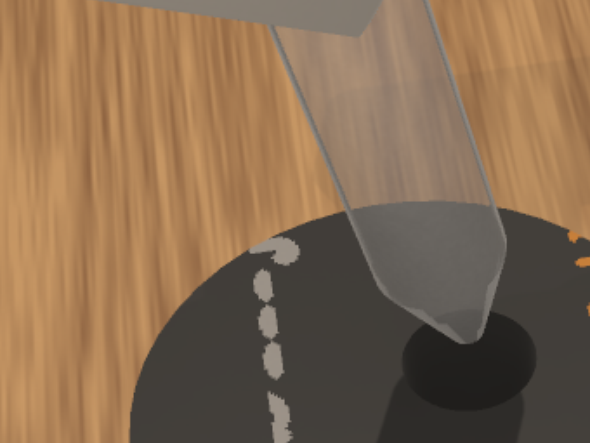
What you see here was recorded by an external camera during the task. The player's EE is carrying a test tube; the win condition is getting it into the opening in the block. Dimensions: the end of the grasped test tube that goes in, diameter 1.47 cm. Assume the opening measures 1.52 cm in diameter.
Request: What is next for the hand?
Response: Swing the test tube's upper end 10.0 deg right and 3.4 deg farther from the camera, pivoting on its tip. Shift the test tube 1.8 mm closer to the camera. Then guide it straight in.
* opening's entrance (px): (469, 359)
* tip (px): (467, 331)
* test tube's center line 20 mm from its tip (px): (423, 212)
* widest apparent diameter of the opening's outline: 135 px
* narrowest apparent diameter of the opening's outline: 101 px
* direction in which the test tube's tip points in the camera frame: [0.21, 0.51, 0.84]
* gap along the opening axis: 2.7 mm
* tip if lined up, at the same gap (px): (467, 343)
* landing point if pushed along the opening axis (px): (469, 347)
